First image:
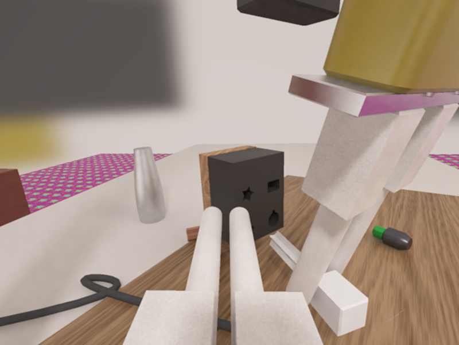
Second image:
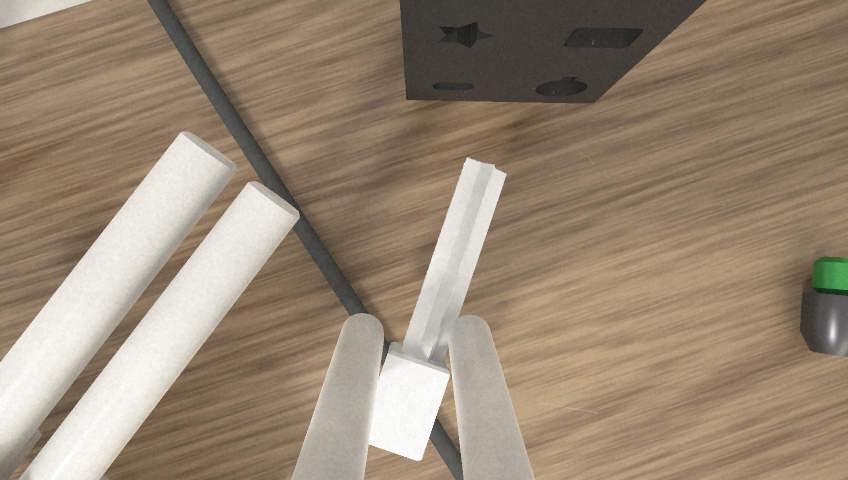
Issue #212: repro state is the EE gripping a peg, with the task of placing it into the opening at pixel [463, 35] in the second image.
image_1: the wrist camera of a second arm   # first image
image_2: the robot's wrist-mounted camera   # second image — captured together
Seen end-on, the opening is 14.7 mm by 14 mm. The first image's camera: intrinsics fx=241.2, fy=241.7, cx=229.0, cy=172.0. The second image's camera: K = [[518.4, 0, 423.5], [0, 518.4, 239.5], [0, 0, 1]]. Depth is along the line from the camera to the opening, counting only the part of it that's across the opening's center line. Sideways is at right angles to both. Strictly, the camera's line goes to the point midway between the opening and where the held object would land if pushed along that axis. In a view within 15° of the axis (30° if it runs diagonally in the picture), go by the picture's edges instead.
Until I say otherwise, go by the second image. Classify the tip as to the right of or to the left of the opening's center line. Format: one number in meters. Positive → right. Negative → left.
0.0060
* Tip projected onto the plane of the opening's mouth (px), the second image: (485, 88)
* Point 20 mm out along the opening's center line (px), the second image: (462, 116)
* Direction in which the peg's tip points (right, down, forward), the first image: [-0.31, -0.25, 0.92]
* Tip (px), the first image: (275, 238)
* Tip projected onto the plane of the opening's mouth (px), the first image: (256, 228)
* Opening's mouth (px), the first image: (247, 194)
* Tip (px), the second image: (484, 165)
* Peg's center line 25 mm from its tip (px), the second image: (458, 240)
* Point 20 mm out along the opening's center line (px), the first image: (263, 200)
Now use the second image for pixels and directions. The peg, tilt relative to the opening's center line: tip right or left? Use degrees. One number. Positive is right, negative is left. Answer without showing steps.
18
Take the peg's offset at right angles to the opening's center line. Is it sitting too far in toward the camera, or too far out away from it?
Too far out away from it
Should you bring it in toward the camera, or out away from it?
In toward the camera
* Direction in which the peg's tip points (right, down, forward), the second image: [0.32, -0.95, 0.04]
